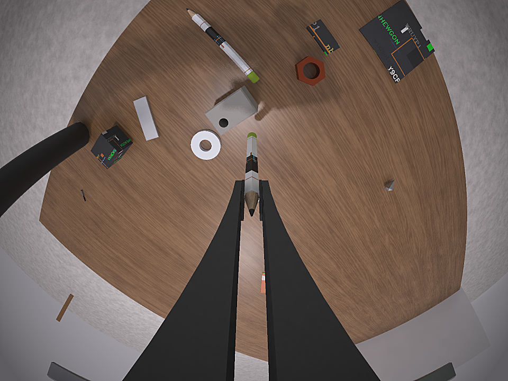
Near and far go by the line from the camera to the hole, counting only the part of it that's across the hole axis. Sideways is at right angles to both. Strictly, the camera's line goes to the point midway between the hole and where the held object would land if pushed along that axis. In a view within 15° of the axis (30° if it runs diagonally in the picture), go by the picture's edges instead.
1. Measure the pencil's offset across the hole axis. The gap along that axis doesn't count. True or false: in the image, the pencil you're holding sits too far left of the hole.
False
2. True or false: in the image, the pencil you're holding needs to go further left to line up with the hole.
True
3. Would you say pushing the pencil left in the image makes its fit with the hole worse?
No
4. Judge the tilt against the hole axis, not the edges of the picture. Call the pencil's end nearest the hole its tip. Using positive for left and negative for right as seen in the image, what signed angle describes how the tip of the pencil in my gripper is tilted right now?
2.6°
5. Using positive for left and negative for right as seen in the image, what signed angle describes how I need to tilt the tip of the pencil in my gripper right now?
-2.6°
